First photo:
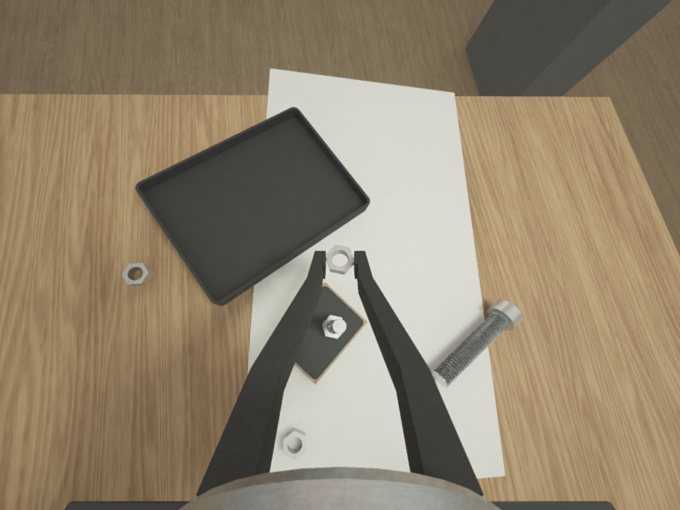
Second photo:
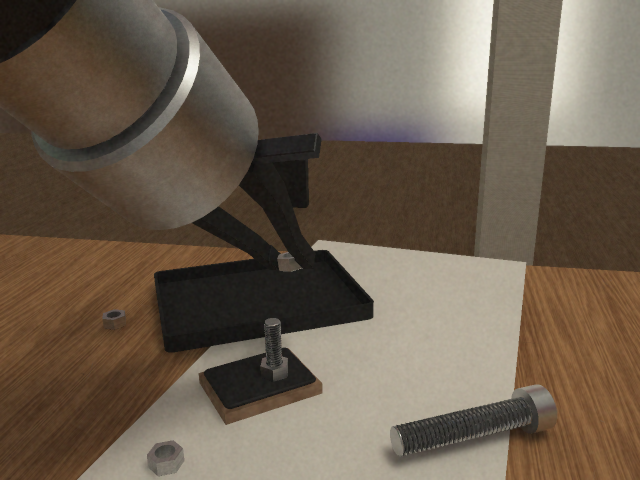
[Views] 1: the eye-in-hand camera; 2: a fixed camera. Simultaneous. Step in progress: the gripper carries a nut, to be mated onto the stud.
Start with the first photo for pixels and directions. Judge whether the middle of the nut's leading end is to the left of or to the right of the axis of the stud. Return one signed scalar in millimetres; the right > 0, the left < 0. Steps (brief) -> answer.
Leading end at [339, 261], stud at [339, 326]
Gap along the axis ≈ 18.8 mm
Pushed straight on, it lands at [335, 267]
Its miss has a component of 3.9 px to the left
Scale that way ≈ 1.43 px/mm
Offset = 3.9 / 1.43 = 2.7 mm
Answer: -2.7
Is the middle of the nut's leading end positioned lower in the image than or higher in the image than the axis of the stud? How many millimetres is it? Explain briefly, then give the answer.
Leading end at [339, 261], stud at [339, 326]
Gap along the axis ≈ 18.8 mm
Pushed straight on, it lands at [335, 267]
Its miss has a component of 58.3 px toward the top of the picture
Scale that way ≈ 1.45 px/mm
Offset = 58.3 / 1.45 = 40.2 mm
Answer: 40.2 mm higher
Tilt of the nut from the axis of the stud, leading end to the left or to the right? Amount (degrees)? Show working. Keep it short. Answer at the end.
Leading end at [339, 261]
10 mm back along its center line: [339, 257]
If it were straight, that would be at [342, 257]
The difference has a component of 2.5 px to the left
At about 1.61 px/mm, that's 2.5 / 1.61 = 1.6 mm
Its rear end leans asin(1.6 / 10) = 9° that way, so its leading end points to the right
Answer: 9° right
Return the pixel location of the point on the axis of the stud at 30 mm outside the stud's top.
[347, 325]
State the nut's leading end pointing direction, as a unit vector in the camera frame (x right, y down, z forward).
[0.00, 0.30, 0.95]
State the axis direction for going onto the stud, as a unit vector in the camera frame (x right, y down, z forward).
[-0.16, 0.25, 0.95]
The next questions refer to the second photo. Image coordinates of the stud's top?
[272, 321]
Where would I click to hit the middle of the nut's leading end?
[292, 267]
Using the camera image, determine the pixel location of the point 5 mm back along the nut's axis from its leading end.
[291, 260]
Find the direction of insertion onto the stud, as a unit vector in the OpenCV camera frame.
[0.02, 0.94, 0.35]
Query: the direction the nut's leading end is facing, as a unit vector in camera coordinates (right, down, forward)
[0.15, 0.95, 0.26]
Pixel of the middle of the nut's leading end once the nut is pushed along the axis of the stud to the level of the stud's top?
[293, 293]
